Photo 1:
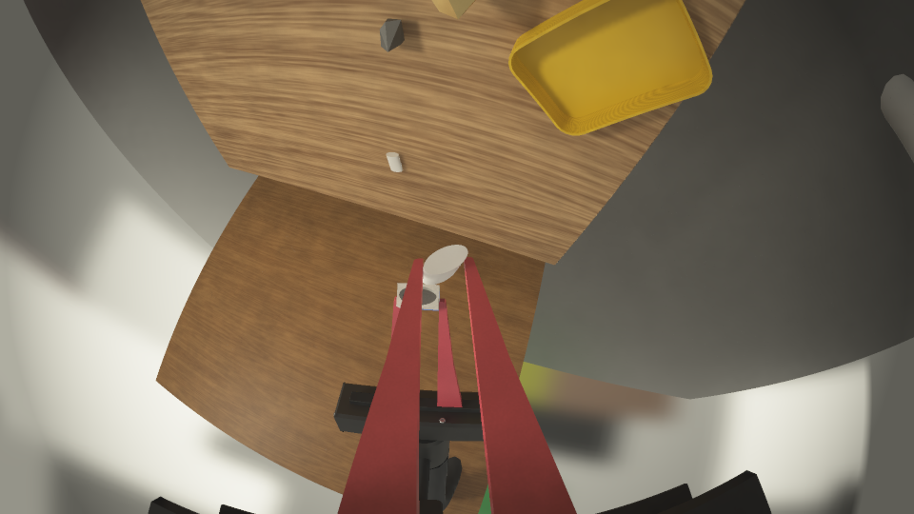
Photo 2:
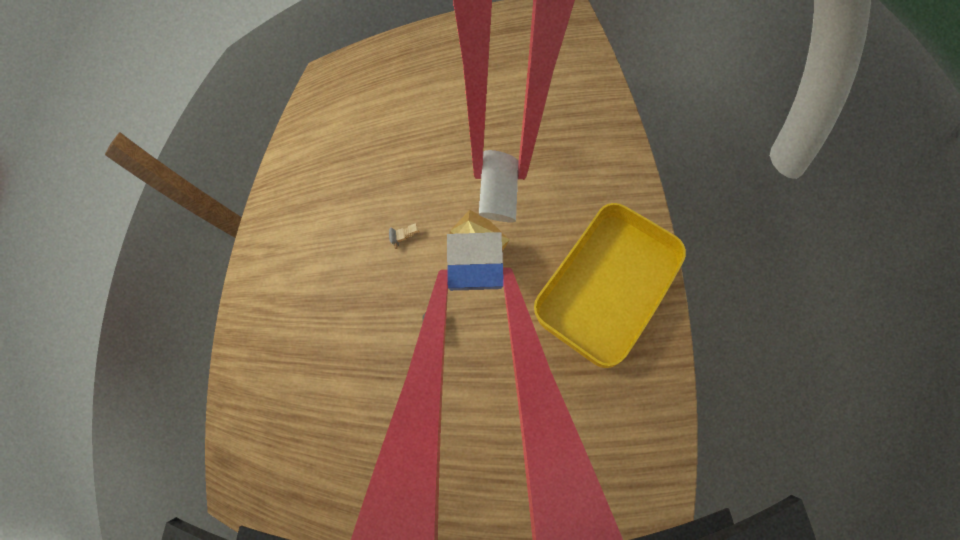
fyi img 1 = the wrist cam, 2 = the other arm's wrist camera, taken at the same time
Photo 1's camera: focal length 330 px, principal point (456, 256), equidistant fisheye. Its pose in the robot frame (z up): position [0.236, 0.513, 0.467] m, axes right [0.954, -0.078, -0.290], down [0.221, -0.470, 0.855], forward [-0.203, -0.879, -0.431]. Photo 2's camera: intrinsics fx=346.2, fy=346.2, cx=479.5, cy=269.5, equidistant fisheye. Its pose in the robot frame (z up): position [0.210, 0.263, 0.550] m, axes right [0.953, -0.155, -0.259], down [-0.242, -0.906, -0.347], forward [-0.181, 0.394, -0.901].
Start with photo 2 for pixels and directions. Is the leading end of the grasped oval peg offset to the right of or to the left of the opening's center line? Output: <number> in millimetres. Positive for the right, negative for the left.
11.7
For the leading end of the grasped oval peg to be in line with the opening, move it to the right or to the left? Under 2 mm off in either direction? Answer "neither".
left
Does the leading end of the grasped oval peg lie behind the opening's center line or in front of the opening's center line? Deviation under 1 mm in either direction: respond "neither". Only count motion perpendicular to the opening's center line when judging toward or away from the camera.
behind
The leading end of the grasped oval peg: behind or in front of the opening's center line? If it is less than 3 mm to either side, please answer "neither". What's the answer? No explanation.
behind
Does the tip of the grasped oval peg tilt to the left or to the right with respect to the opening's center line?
left
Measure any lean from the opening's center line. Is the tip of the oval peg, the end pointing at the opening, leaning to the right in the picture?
No
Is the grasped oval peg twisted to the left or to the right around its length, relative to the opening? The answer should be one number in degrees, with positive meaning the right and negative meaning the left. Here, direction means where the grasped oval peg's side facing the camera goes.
30
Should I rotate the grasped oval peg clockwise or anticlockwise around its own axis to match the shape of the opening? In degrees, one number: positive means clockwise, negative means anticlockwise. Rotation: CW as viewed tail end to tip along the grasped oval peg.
30
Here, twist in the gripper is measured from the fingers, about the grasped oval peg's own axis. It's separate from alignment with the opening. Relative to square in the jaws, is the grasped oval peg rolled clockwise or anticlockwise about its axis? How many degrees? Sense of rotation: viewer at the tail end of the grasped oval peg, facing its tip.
anticlockwise, 25 degrees
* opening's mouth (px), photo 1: (417, 295)
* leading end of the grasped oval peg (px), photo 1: (439, 272)
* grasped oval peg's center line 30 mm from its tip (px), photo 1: (445, 261)
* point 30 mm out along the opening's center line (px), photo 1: (412, 288)
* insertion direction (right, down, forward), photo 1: [-0.03, 0.22, 0.97]
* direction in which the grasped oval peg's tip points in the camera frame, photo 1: [-0.14, 0.21, 0.97]
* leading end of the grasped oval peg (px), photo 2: (497, 217)
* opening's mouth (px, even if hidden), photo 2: (474, 236)
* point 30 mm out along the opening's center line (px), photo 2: (472, 176)
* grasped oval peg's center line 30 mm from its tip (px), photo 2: (500, 164)
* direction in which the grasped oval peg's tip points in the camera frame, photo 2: [-0.07, 0.99, -0.14]
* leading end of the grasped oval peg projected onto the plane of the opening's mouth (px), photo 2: (498, 241)
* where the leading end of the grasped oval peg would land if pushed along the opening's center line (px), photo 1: (439, 276)
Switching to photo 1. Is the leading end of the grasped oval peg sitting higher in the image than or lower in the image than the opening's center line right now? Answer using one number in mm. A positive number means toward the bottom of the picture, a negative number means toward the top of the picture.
-11.3
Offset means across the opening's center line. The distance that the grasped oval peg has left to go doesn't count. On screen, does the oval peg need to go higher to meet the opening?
No
